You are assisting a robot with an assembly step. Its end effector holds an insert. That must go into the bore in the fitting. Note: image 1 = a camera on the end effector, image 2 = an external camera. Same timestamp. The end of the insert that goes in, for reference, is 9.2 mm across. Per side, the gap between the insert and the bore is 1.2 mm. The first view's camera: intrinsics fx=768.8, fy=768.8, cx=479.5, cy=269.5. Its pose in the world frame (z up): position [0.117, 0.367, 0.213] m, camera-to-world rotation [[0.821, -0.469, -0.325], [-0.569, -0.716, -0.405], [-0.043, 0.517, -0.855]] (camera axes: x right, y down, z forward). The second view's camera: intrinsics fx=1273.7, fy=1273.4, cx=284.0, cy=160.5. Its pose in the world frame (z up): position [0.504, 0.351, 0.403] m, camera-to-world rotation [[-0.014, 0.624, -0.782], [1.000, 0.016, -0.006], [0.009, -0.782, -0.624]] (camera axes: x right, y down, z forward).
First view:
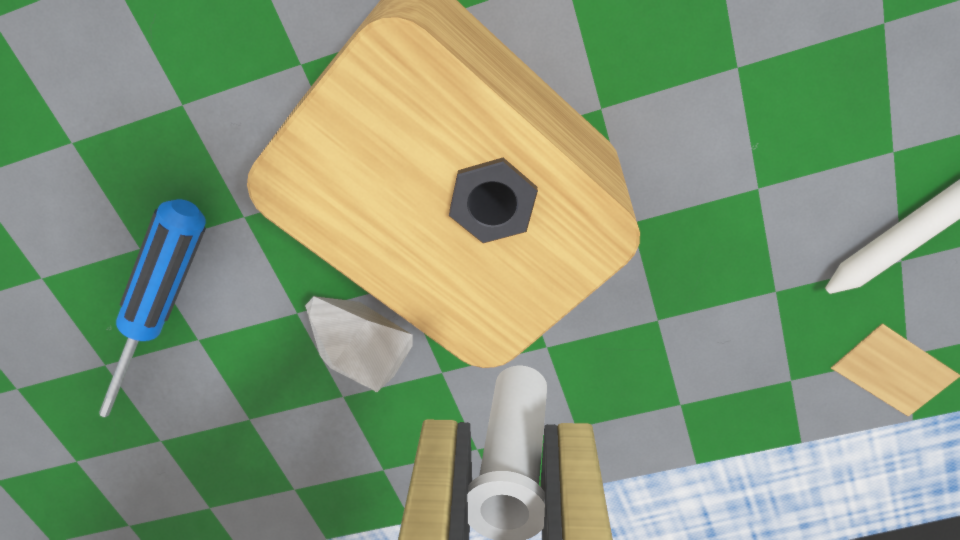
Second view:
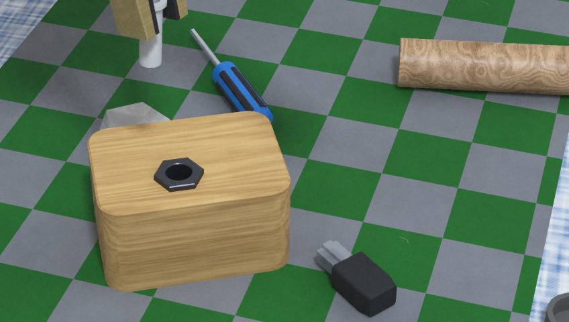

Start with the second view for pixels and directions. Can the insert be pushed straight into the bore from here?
No. Swing the insert's back end 4° left and 3° toward the camera, pivoting on its leading end. Shift the insert 9 mm right and 1 mm away from the camera. Then push it straight in.
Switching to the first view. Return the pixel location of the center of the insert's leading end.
(521, 386)
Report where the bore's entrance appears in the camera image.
(492, 204)
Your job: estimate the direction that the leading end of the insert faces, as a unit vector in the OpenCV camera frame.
[0.13, -0.50, 0.86]
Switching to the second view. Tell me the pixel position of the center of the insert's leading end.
(150, 62)
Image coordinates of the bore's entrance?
(178, 171)
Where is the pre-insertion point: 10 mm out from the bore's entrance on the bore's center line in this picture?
(177, 153)
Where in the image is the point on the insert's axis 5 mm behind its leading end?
(150, 51)
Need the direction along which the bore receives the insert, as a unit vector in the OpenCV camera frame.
[-0.01, 0.78, 0.62]
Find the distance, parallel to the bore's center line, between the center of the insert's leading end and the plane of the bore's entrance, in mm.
60 mm
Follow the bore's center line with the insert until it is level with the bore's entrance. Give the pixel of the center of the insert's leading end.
(158, 174)
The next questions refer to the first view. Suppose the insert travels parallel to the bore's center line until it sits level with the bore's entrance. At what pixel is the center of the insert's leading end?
(520, 228)
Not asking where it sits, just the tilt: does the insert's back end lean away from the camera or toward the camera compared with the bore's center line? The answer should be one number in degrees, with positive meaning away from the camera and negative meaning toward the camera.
-1
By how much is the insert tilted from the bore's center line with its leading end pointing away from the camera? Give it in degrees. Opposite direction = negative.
1
